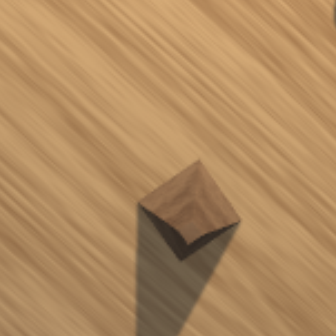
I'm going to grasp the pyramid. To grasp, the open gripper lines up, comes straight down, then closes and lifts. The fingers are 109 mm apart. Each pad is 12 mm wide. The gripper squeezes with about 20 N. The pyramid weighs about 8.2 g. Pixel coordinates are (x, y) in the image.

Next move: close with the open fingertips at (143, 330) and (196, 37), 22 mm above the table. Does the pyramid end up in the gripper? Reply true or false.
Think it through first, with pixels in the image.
Way in: clear.
The fingers overlap it by 16 mm from their tips.
They meet a corner or a slope.
That's too steep for friction to hold.
Answer: false
